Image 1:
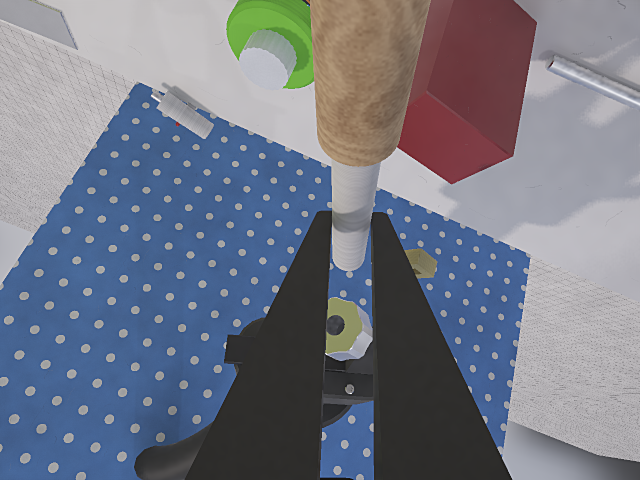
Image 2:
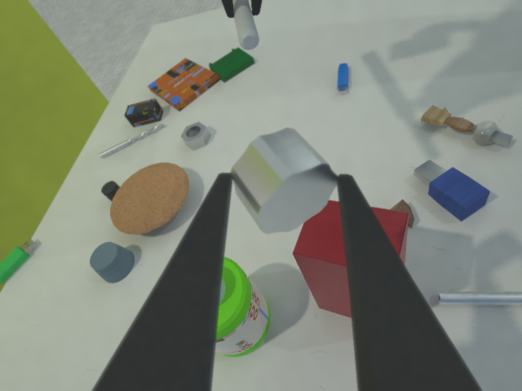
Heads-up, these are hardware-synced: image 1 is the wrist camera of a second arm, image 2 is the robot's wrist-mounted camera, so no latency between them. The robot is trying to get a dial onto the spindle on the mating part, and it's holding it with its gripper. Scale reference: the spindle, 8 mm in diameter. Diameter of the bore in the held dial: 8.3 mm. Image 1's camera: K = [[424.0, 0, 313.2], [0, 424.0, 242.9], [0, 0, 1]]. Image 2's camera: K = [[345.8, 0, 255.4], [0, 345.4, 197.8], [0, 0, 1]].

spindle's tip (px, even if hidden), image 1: (348, 258)
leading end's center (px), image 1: (334, 325)
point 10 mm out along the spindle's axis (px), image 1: (347, 272)
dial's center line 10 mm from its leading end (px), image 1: (343, 330)
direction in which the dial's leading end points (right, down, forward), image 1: [-0.40, -0.40, -0.82]
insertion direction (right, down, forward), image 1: [-0.04, -0.41, -0.91]
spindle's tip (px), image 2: (249, 42)
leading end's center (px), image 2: (268, 164)
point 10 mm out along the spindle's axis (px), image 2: (252, 55)
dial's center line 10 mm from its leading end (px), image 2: (288, 189)
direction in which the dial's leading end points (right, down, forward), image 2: [-0.49, -0.67, 0.56]
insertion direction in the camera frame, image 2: [-0.13, -0.77, 0.62]
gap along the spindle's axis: 0.068 m
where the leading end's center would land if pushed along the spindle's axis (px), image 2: (241, 39)
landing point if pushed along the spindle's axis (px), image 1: (335, 261)
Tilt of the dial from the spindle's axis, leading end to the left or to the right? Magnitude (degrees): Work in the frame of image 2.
left, 21°
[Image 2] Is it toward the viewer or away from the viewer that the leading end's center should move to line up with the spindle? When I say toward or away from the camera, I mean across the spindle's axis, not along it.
away
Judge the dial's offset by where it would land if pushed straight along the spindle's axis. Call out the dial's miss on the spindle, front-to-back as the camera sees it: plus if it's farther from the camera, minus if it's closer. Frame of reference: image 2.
-2 mm
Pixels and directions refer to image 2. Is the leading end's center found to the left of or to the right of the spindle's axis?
left
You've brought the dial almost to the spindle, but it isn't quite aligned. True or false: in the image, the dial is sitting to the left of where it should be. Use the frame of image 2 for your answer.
True
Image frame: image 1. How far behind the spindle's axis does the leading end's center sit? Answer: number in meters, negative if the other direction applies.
-0.001
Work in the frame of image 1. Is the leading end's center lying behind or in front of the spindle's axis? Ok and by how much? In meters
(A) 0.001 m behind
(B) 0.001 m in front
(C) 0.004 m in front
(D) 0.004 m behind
B
